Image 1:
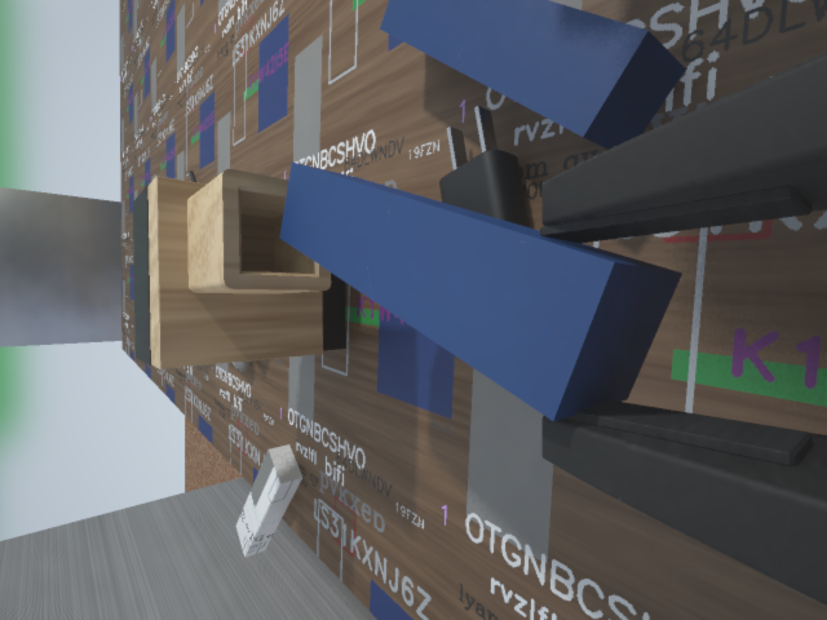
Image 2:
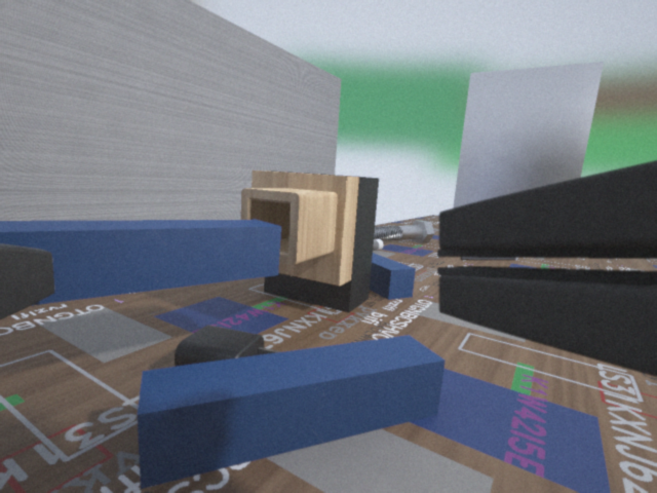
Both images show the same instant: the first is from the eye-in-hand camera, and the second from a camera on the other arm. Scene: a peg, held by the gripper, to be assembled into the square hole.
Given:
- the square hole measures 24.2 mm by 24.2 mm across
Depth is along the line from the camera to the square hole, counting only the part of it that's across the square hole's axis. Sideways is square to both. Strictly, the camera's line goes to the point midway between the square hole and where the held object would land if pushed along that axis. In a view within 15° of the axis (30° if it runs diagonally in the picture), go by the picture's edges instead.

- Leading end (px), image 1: (320, 206)
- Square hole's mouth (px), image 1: (281, 234)
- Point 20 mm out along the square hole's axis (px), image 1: (311, 224)
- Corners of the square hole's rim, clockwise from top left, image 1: (241, 189), (315, 201), (316, 273), (243, 270)
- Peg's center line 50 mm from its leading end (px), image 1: (417, 250)
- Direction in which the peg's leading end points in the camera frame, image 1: [-0.59, -0.37, 0.71]
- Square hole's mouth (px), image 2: (268, 225)
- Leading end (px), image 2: (266, 246)
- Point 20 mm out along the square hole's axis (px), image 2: (241, 229)
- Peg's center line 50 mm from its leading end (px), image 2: (152, 253)
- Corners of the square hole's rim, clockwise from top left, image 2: (249, 199), (289, 203), (287, 253), (248, 246)
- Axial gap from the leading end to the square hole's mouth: 11.0 mm
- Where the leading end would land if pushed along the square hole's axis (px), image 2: (280, 243)
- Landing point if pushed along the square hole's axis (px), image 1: (303, 213)

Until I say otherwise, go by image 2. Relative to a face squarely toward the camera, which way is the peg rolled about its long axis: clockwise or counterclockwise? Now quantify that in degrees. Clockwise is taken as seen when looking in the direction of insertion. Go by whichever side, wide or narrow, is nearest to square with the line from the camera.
Clockwise, 13°

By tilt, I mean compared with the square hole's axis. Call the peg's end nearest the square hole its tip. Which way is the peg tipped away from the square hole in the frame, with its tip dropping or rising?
dropping

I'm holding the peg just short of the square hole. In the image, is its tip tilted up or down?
Down

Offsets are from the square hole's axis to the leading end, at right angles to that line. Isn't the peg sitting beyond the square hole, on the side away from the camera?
No

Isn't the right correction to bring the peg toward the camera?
No

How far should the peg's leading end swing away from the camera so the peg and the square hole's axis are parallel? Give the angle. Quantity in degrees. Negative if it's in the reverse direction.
21

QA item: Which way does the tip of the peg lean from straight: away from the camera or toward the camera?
The tip leans 21° toward the camera.

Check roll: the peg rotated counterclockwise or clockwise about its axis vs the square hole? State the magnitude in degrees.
Clockwise, 1°

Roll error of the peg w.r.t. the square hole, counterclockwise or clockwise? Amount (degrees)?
Clockwise, 1°

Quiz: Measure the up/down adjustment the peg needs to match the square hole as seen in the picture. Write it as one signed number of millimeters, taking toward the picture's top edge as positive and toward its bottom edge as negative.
+9.6 mm

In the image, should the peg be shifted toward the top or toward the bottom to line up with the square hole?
Toward the top

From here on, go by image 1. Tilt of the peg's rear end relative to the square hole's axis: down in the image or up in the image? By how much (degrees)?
Down, 19°

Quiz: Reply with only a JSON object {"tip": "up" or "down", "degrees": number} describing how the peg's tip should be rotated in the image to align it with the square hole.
{"tip": "down", "degrees": 19}
